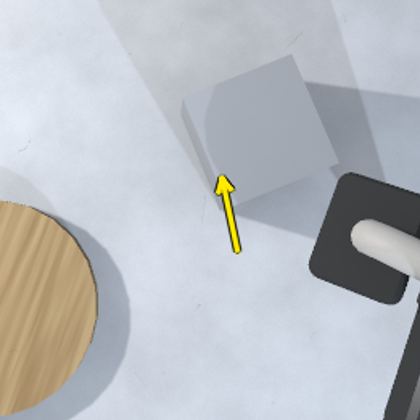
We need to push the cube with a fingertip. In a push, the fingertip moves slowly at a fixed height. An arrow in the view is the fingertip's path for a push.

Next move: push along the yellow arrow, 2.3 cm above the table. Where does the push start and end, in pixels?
From (237, 250) to (222, 178)

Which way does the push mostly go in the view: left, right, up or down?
up

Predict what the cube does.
It slides, and turns clockwise by about 30° (seen from above).
